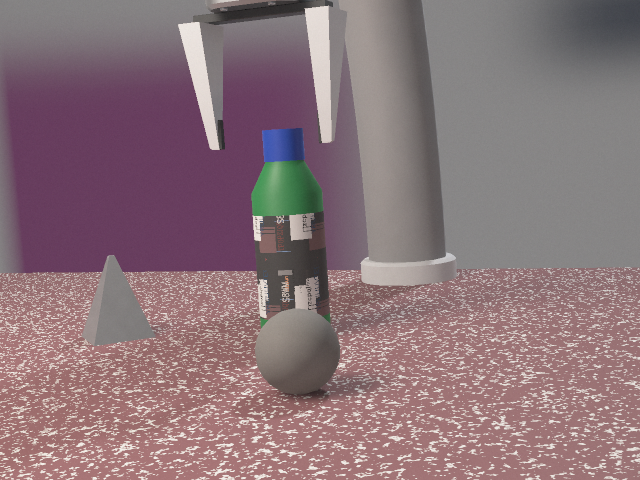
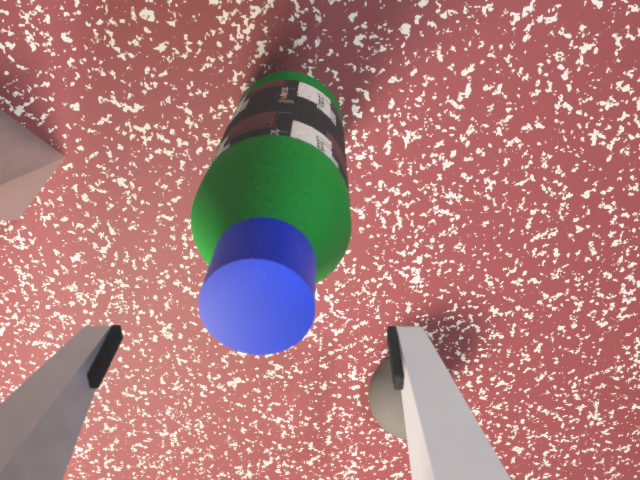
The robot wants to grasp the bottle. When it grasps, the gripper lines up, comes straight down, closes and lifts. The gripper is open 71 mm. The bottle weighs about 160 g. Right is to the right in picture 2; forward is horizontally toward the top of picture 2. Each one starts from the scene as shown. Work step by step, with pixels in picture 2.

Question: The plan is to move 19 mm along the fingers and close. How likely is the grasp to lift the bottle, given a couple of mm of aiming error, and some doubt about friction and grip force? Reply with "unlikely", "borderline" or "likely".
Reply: Open fingertips: [141, 291] and [380, 292]
Their height above the table: 113 mm
Way in: clear.
The fingers overlap it by 30 mm from their tips.
They meet a corner or a slope.
That's too steep for friction to hold.
Answer: unlikely

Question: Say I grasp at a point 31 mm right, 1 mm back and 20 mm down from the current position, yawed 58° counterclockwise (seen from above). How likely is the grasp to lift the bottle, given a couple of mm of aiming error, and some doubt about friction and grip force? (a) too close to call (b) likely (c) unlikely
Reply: Open fingertips: [303, 370] and [437, 200]
Their height above the table: 112 mm
Way in: clear.
Between the pads: nothing. They close 12 mm to the side of it.
Answer: c

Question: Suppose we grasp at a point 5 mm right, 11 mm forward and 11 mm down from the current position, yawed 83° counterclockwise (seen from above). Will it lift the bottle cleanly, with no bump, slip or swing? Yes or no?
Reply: Open fingertips: [264, 373] and [284, 153]
Their height above the table: 121 mm
Way in: clear.
The fingers overlap it by 22 mm from their tips.
Width at the pads: 27 mm
Once gripped, the pads press on it about 5° from head-on.
Weight: about 160 g
Center of mass: [279, 178], 2 mm horizontally from the middle of where it's gripped
The pads can hold that.
Answer: Yes

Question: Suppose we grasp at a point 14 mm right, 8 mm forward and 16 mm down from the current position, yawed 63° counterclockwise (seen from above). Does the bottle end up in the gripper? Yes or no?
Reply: Open fingertips: [257, 362] and [366, 172]
Their height above the table: 116 mm
Way in: clear.
The fingers overlap it by 27 mm from their tips.
They only catch its edge, so the first finger pushes it aside.
Answer: No

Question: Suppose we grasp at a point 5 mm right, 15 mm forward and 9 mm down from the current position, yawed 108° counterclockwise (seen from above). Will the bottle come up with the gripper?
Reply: Open fingertips: [219, 147] and [314, 364]
Their height above the table: 123 mm
Way in: clear.
The fingers overlap it by 20 mm from their tips.
Width at the pads: 27 mm
Once gripped, the pads press on it head-on.
Weight: about 160 g
Center of mass: [279, 178], 2 mm horizontally from the middle of where it's gripped
The pads can hold that.
Answer: Yes

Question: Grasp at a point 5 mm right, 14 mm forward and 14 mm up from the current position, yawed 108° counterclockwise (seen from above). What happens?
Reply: Open fingertips: [206, 187] and [315, 423]
Their height above the table: 146 mm
Way in: clear.
Between the pads: nothing. They close 3 mm short of it.
Answer: The fingers miss it, and close on air.
